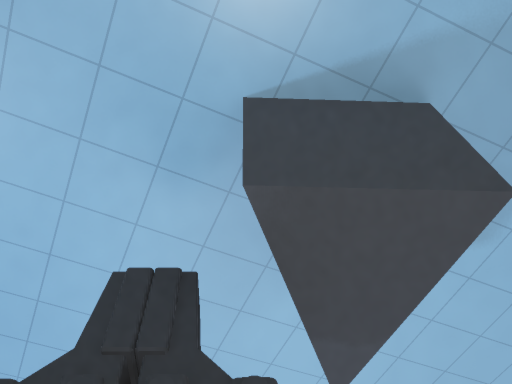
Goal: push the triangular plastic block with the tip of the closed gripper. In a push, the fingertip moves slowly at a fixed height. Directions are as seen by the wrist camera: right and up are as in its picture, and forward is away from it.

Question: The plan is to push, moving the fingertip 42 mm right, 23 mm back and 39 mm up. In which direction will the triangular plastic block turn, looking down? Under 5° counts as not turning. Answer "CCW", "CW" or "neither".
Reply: CW

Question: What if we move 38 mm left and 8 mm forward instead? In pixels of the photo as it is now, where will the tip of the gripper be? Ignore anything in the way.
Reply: [8, 285]

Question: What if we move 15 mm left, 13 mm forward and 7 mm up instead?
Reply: [111, 255]

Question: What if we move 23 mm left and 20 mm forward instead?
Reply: [90, 276]

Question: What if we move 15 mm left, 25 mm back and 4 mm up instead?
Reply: [44, 301]

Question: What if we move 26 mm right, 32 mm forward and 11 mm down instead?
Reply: [267, 307]

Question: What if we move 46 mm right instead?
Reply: [357, 292]

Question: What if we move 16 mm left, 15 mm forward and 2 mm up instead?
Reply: [109, 273]
